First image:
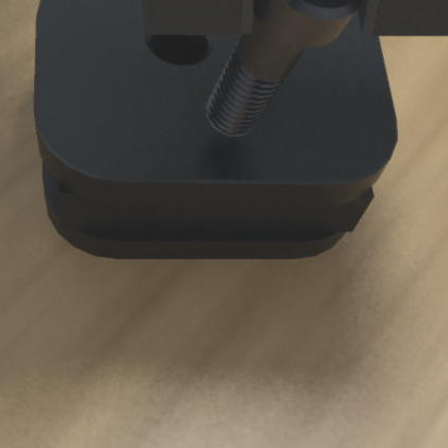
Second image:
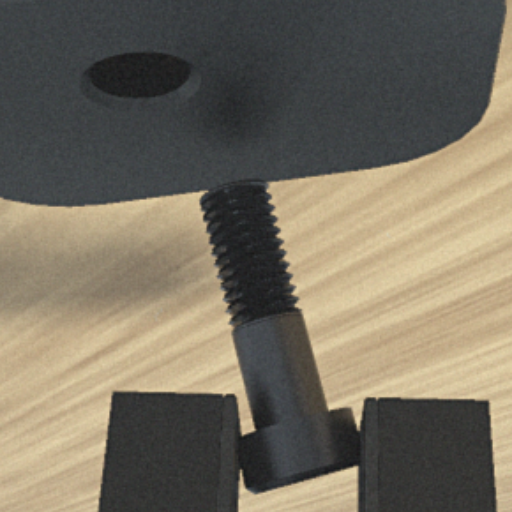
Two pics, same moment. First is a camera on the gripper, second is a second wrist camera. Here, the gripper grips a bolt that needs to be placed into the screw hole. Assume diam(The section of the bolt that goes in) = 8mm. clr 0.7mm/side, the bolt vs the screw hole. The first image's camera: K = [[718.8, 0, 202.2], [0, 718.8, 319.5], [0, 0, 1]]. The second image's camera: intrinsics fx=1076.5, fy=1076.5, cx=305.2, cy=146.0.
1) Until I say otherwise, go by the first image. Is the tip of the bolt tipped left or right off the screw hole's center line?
Left
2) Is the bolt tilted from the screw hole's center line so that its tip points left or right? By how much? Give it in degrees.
Left, 9.6 degrees
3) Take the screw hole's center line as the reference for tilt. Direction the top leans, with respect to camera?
Toward the camera.
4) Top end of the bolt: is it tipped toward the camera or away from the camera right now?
toward
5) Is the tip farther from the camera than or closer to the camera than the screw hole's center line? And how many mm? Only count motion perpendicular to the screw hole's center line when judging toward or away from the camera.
Closer, 16.9 mm
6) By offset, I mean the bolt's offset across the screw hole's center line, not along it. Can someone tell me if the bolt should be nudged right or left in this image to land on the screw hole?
It should be nudged left.
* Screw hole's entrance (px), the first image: (180, 38)
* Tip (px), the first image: (230, 114)
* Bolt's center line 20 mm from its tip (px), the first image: (280, 29)
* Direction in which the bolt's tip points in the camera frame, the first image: [-0.27, 0.26, 0.93]
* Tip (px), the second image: (233, 191)
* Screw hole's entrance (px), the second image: (140, 83)
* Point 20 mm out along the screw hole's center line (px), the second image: (151, 285)
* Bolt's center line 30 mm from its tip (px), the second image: (304, 471)
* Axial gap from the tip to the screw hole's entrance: 4.2 mm
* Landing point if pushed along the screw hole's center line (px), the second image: (230, 156)
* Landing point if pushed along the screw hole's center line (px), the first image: (225, 132)
